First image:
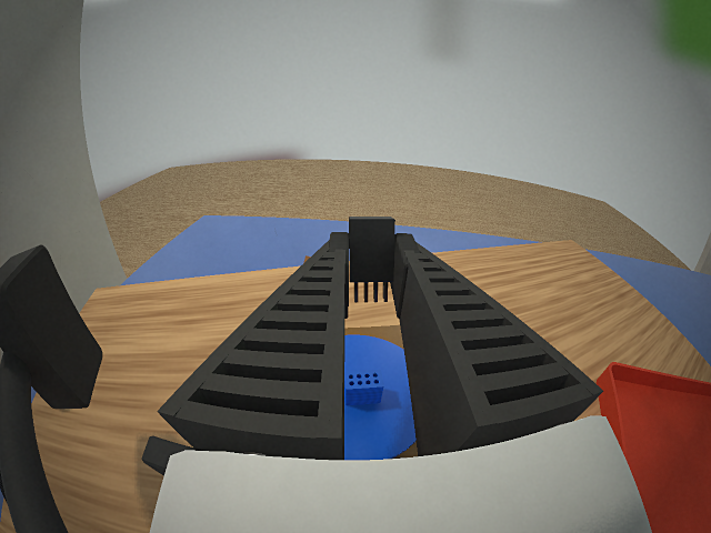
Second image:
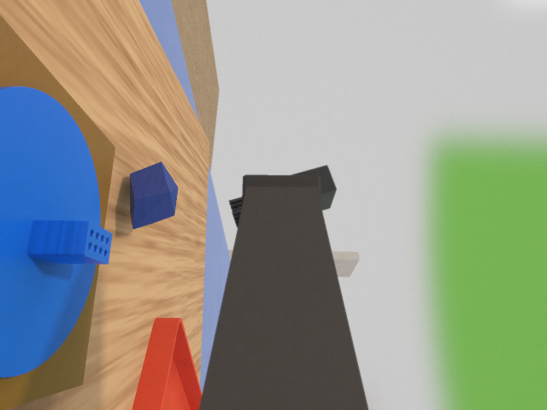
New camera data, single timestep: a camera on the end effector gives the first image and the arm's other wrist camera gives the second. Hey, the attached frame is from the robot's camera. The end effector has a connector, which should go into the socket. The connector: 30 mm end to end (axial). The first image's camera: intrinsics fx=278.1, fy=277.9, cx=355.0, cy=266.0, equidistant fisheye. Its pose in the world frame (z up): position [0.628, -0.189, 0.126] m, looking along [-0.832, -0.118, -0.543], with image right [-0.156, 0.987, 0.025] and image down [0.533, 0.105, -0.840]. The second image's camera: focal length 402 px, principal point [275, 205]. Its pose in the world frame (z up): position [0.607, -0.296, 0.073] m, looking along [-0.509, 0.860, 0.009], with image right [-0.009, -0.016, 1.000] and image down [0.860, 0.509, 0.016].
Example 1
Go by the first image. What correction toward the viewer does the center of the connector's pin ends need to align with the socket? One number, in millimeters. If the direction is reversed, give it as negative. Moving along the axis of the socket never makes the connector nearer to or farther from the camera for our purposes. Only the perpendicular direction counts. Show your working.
The first image: leading end at [370, 299], socket at [363, 379]
The second image: leading end at [232, 214], socket at [99, 243]
Let g be the gap along the axis, d the offset away from the first image's camera, and s the offset to the right in the first image
s ≈ 0.2 mm
In the first image it looks 28.5 mm out along the axis: 0.56 g + 0.83 d = 28.5
In the second image it looks 35.0 mm out along the axis: 0.92 g + 0.14 d + 0.36 s = 35.0
Solving: g = 36.5 mm, d = 9.7 mm
Final answer: 9.7

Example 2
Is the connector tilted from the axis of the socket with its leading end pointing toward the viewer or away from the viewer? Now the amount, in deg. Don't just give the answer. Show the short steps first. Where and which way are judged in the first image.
If it were straight, the connector would be seen about 50° from end-on
It's seen about 67° from end-on
Its rear end leans 67 - 50 = 17° away from the viewer, so its leading end points toward the viewer
Final answer: toward, 17°

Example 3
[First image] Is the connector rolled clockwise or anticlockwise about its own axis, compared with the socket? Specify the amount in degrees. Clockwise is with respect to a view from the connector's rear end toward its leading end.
clockwise, 4°
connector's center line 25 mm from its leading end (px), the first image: [371, 231]
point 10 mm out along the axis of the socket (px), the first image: [364, 365]
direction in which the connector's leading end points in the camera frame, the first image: [0.01, 0.96, 0.27]
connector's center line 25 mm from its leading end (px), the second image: [314, 191]
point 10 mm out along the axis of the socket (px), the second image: [135, 244]
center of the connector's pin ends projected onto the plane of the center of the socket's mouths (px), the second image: [106, 212]
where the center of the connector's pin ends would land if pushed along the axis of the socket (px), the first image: [365, 361]
